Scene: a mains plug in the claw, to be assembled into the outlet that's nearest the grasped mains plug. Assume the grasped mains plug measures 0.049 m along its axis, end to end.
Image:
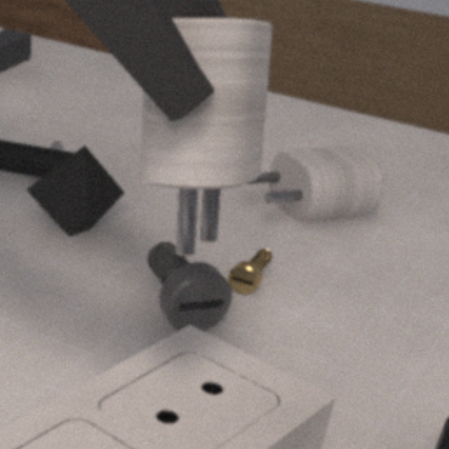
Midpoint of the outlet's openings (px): (190, 402)
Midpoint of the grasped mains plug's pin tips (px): (197, 247)
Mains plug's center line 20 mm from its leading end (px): (202, 160)
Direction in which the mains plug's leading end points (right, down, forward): [-0.01, 0.94, 0.35]
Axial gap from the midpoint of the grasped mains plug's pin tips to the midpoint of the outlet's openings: 42.8 mm
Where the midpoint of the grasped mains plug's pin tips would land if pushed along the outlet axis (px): (175, 394)
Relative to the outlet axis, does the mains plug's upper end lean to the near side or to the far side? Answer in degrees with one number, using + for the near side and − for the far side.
-15
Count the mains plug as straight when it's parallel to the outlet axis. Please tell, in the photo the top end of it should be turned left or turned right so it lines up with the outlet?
right
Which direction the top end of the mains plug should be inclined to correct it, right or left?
It should be inclined to the right.
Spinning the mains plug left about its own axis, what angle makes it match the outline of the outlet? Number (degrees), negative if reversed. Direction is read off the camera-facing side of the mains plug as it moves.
20
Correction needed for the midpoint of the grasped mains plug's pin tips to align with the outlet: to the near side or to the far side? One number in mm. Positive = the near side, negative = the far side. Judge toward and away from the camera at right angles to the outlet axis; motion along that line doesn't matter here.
2.5
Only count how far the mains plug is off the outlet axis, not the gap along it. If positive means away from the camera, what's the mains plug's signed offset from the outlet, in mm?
+2.5 mm
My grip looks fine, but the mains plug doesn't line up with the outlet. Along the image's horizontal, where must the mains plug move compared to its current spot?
To the right of it.
